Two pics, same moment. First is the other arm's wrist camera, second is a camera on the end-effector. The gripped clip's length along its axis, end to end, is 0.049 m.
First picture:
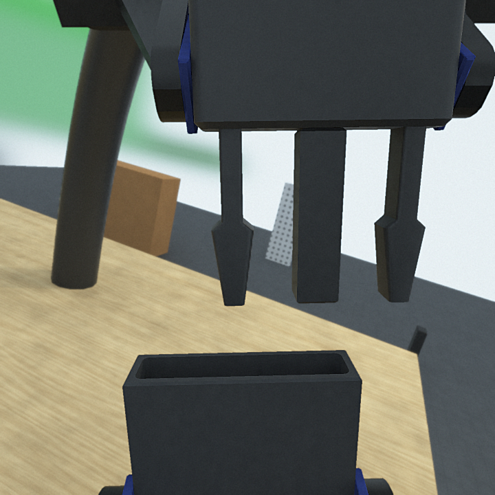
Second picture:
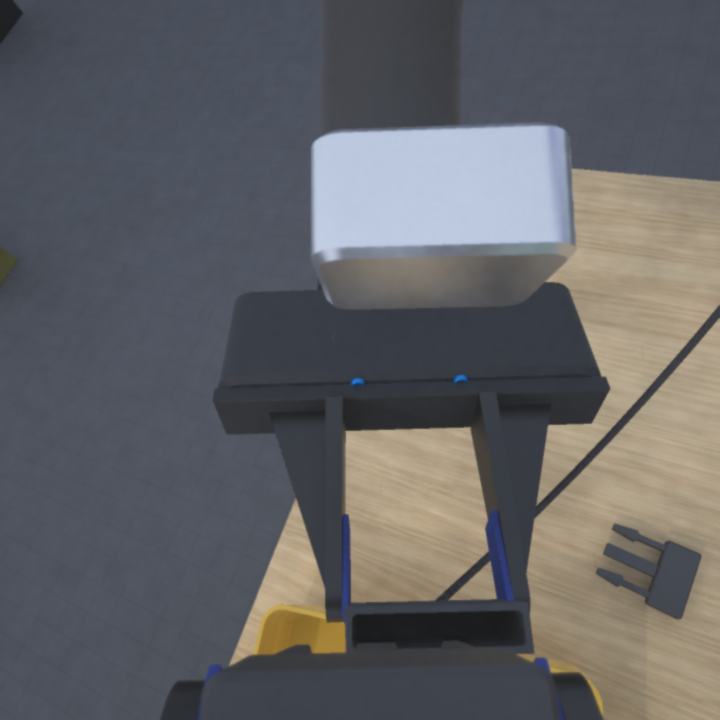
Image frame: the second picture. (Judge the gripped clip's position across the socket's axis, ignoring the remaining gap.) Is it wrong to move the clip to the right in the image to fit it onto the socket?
No
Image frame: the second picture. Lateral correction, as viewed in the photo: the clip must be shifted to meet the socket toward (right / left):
Right
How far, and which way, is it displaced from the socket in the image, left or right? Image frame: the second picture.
13.5 mm left
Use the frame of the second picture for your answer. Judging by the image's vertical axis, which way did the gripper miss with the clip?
Down
